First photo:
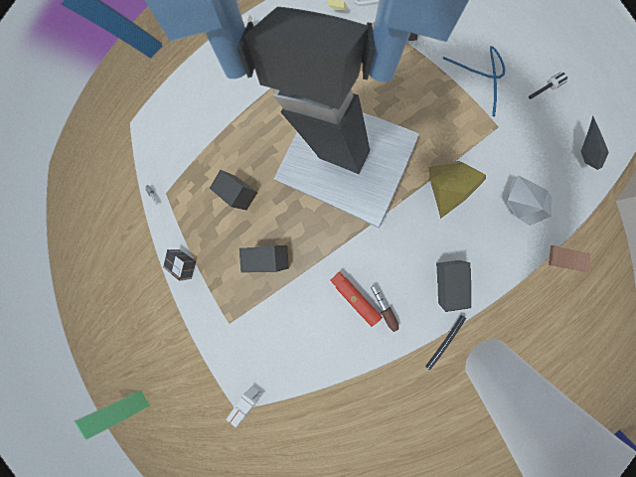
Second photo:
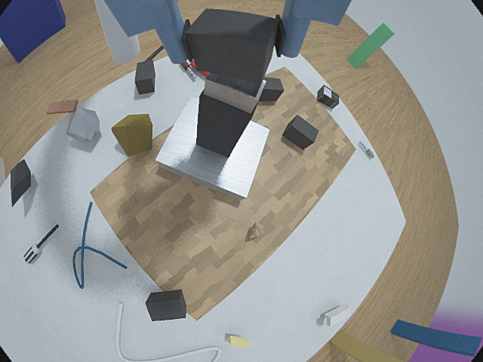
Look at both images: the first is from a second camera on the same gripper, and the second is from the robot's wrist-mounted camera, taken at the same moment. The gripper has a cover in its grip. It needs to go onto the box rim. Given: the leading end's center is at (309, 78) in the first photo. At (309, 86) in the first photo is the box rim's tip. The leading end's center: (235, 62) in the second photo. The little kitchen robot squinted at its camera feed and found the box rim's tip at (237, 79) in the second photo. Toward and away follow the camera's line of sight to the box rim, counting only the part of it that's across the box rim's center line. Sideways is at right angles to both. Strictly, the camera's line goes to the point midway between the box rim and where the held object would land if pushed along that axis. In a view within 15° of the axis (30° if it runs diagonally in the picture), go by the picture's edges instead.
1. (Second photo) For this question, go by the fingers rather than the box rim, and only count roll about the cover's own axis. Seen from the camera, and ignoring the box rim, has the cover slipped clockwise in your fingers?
Yes

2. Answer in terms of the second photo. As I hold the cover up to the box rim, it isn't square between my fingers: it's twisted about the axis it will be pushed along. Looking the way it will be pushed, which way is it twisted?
Clockwise

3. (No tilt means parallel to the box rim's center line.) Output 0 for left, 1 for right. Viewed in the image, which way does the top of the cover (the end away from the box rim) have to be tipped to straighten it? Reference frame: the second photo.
1

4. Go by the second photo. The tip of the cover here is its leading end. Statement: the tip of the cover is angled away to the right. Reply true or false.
true

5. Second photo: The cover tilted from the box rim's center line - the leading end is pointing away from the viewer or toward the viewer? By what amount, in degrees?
9° away

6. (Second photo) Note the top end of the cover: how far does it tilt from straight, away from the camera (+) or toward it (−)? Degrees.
-9°

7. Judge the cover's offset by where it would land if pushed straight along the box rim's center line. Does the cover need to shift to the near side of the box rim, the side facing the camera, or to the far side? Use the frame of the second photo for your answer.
near

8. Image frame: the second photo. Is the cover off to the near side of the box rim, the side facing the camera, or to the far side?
far

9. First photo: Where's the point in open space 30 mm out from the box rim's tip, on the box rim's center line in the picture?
(290, 53)

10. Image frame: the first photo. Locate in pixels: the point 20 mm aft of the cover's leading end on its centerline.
(308, 51)

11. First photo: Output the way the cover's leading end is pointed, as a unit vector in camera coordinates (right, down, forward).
[0.01, 0.10, 1.00]

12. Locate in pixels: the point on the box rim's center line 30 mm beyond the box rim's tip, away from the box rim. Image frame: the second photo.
(249, 48)

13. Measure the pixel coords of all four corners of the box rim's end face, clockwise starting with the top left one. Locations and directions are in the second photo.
(218, 61), (266, 81), (258, 100), (205, 79)

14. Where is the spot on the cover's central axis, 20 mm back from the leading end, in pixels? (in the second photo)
(233, 41)

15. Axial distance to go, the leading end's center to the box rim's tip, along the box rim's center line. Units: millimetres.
12 mm

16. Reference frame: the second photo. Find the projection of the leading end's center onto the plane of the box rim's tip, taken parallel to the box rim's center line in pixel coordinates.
(231, 74)

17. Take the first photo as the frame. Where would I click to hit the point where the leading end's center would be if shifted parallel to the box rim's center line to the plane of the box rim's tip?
(316, 91)

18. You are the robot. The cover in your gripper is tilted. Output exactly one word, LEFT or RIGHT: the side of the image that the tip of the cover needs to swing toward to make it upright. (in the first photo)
RIGHT

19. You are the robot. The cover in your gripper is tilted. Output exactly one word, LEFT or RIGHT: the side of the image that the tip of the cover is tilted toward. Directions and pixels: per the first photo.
LEFT

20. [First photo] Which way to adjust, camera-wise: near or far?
Far.
